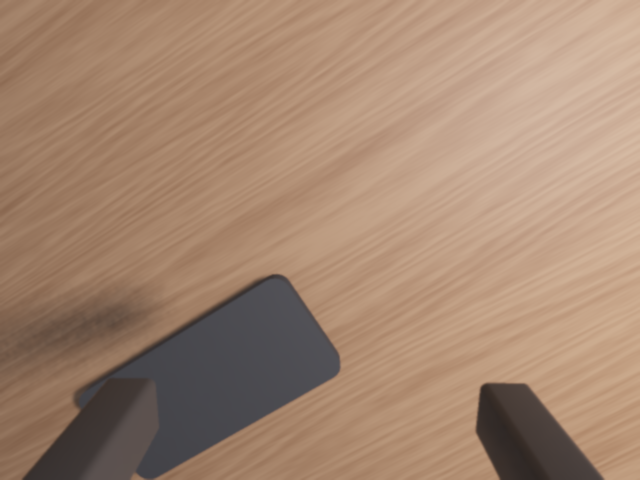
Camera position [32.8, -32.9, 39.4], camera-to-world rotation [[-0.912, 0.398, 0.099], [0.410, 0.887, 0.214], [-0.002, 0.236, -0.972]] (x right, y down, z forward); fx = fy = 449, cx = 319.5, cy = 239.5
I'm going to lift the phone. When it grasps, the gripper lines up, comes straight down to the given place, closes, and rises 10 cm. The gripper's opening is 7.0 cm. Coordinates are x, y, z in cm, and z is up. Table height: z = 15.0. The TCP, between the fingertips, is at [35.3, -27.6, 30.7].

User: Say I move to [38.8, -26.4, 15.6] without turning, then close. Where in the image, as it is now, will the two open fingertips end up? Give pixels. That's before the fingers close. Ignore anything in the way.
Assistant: [207, 284] and [332, 285]

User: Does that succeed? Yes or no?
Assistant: No
